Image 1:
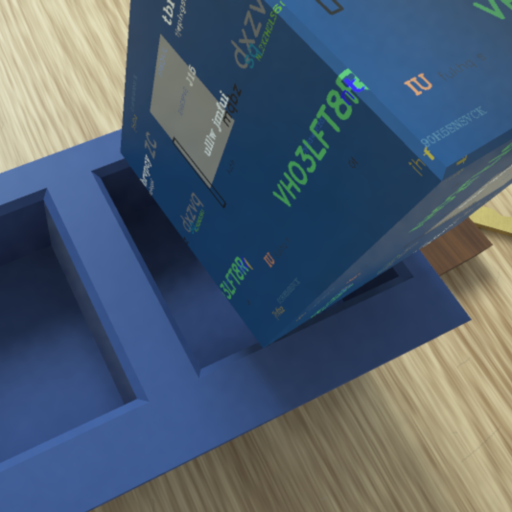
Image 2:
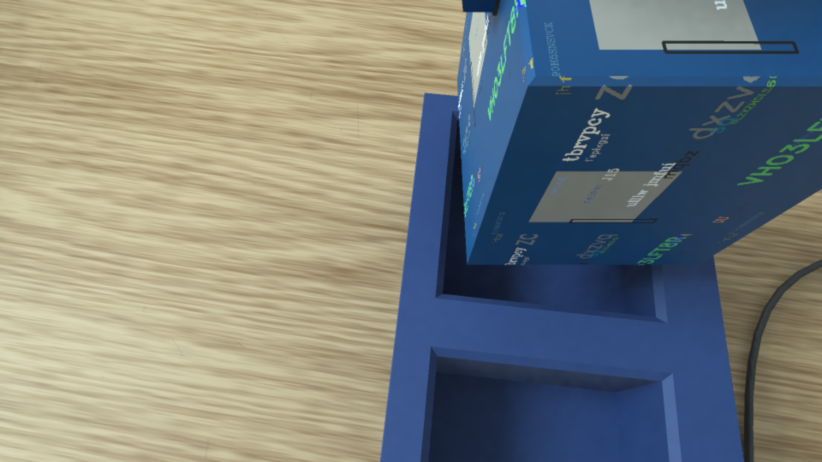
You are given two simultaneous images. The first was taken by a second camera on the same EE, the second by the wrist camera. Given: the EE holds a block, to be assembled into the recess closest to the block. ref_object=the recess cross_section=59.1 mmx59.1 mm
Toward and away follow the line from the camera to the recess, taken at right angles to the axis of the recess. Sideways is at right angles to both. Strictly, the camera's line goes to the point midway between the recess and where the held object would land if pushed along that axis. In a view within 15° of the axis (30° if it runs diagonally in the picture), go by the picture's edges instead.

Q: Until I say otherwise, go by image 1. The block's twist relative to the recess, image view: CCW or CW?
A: CCW
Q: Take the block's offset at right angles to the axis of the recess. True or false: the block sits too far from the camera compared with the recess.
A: True
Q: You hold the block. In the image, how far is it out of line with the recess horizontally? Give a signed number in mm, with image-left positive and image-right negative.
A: -4 mm
